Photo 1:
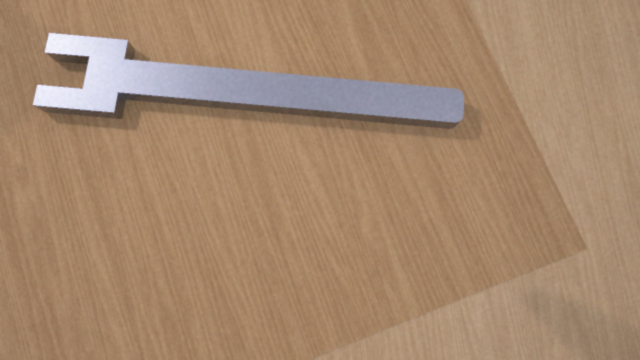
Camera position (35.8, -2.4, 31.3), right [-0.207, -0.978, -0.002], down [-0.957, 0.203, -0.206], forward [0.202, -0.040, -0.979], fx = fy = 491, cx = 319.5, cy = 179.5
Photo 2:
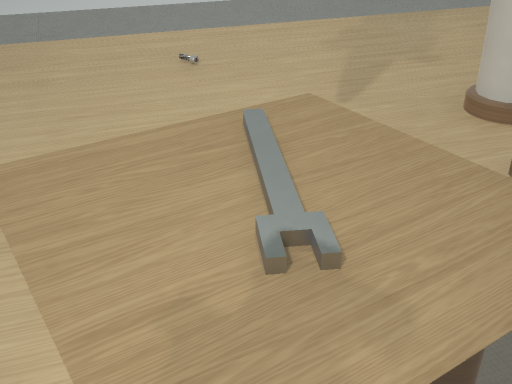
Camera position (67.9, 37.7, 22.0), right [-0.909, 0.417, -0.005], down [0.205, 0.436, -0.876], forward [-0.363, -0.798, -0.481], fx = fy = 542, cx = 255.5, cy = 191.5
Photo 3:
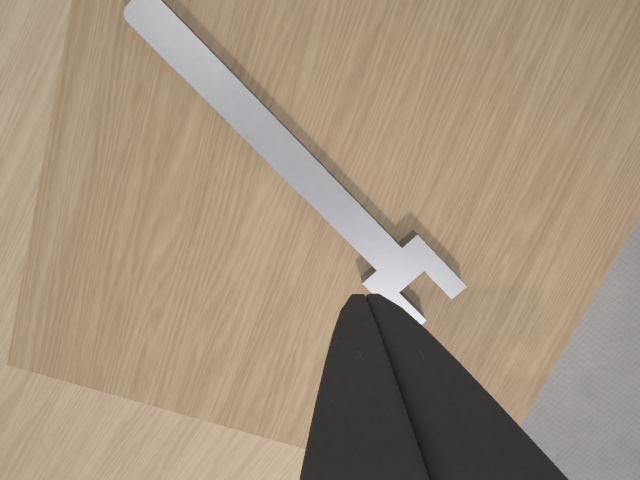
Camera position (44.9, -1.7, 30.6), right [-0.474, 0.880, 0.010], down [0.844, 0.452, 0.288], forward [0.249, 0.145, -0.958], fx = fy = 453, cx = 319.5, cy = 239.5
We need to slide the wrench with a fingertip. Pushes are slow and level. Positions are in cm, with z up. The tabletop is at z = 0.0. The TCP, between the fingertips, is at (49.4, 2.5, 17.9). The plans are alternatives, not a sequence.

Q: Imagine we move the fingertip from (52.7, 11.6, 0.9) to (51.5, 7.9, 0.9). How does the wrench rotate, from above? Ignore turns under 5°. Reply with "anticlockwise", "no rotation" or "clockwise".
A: no rotation

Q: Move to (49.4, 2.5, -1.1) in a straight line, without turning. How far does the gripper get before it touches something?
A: About 16.6 cm

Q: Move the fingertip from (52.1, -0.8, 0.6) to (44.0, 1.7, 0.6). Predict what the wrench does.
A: It slides, and turns clockwise by about 30° (seen from above).

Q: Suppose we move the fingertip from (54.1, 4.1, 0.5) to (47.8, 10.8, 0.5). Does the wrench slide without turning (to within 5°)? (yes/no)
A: no

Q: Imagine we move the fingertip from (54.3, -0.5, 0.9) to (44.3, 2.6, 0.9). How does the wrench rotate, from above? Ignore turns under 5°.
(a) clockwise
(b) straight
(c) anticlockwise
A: c

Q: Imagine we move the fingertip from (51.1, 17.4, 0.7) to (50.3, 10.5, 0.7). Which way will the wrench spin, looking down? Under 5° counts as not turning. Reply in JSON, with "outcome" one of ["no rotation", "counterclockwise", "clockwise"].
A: {"outcome": "no rotation"}

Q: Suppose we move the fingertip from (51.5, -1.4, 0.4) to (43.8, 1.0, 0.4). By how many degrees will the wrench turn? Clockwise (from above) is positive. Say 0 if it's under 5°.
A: 30

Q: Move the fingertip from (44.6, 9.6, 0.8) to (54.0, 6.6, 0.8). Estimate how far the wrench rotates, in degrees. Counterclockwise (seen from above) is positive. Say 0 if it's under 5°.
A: -20

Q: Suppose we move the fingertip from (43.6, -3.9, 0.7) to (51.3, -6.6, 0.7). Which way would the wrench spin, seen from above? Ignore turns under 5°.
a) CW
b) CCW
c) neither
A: b
